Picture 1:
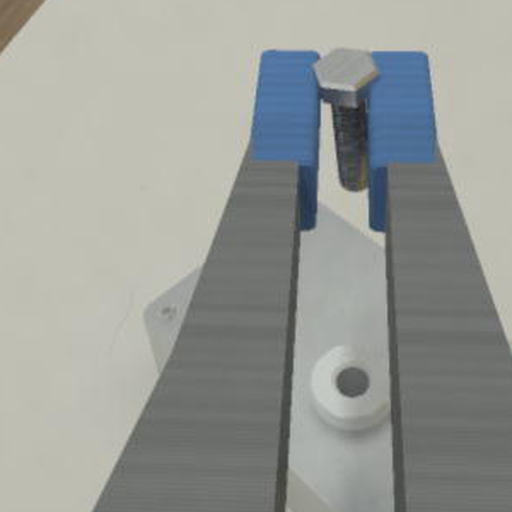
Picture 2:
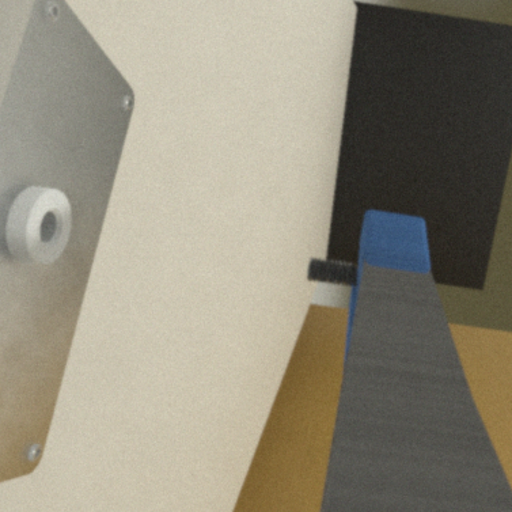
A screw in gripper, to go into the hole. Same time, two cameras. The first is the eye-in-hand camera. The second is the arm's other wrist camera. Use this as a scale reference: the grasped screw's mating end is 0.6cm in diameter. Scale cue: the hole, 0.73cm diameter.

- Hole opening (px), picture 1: (352, 379)
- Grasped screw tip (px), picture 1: (355, 180)
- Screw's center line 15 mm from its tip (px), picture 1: (350, 120)
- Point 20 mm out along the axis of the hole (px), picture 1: (349, 323)
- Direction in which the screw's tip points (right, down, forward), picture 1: [0.10, 0.75, 0.66]
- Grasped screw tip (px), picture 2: (309, 268)
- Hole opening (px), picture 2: (51, 227)
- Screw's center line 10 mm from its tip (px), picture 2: (350, 274)
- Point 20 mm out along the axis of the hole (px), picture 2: (138, 240)
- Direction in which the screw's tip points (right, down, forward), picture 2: [-0.99, -0.14, 0.04]
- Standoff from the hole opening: 0.0597 m
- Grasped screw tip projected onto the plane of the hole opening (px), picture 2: (56, 232)
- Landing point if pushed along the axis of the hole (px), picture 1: (362, 374)
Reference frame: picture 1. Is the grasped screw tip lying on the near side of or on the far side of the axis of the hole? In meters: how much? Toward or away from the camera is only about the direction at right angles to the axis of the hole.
0.0013 m to the far side
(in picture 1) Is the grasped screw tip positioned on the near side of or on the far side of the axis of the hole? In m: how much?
0.0013 m to the far side
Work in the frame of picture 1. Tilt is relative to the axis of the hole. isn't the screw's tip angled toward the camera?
no
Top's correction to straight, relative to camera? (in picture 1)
3° away from the camera.
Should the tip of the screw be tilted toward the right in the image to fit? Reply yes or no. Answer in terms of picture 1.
no
